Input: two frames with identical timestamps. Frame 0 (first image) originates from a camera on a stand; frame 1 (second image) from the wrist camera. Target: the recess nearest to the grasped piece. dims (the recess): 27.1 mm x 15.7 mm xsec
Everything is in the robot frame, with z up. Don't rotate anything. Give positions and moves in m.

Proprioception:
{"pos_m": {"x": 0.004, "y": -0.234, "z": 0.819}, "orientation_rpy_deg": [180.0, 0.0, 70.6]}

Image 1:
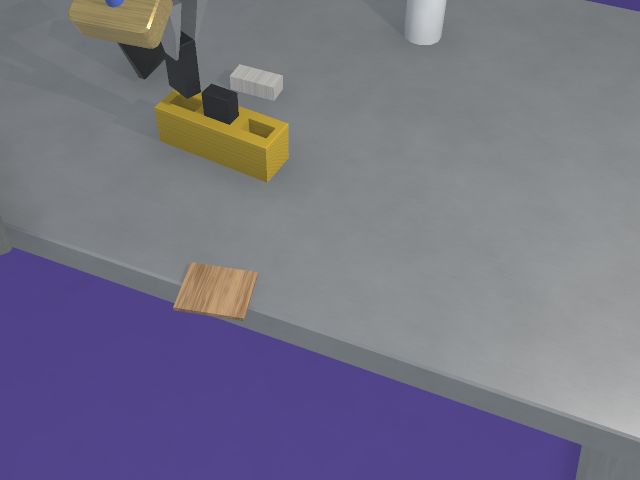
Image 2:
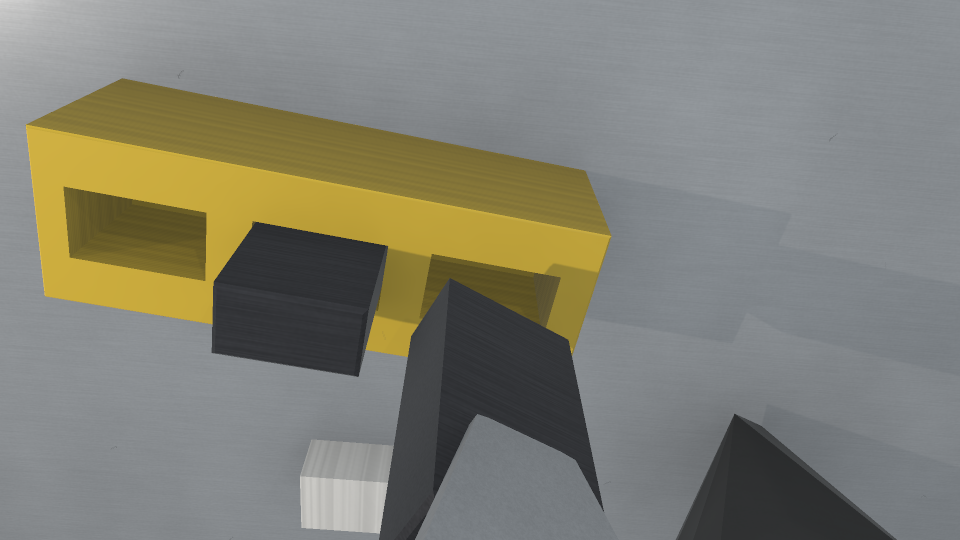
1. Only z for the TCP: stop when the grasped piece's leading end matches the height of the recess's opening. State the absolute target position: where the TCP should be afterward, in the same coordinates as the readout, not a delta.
{"x": 0.004, "y": -0.234, "z": 0.805}
